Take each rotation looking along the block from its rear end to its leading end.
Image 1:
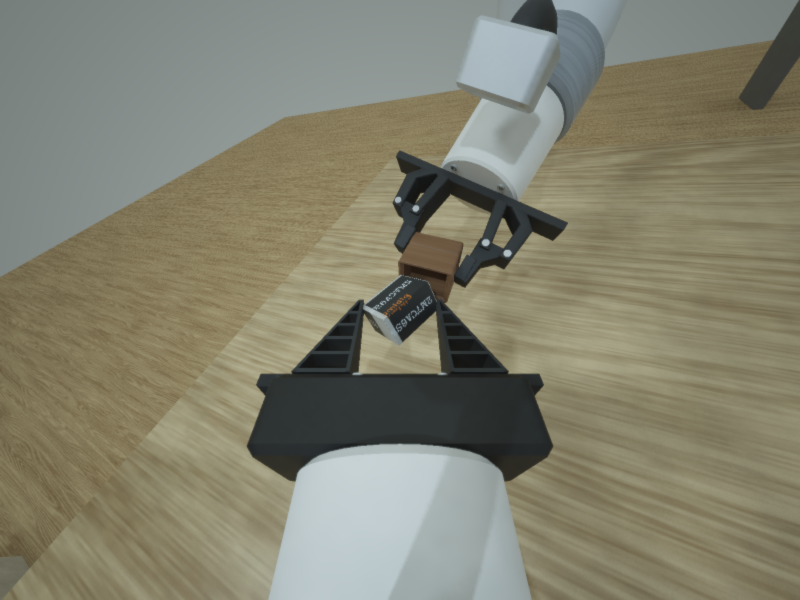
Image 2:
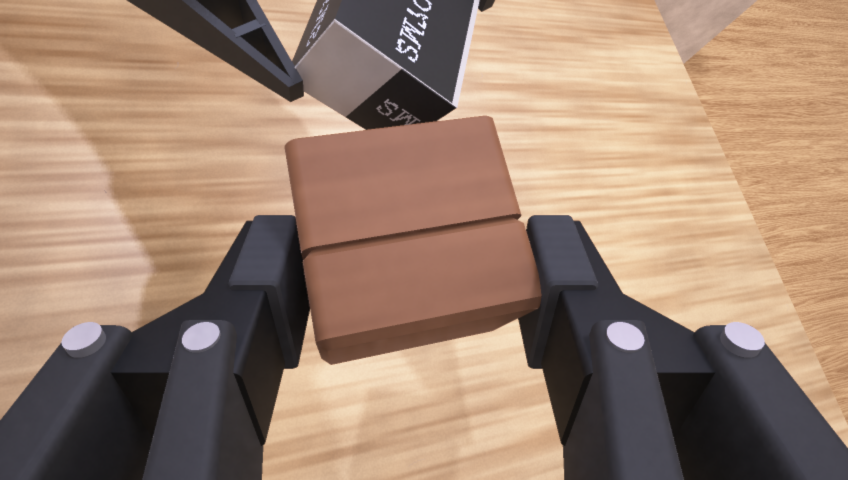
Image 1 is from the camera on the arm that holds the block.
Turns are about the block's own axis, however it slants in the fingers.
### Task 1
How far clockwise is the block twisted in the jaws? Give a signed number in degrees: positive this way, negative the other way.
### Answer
-35
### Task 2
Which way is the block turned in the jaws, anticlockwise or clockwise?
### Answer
Anticlockwise
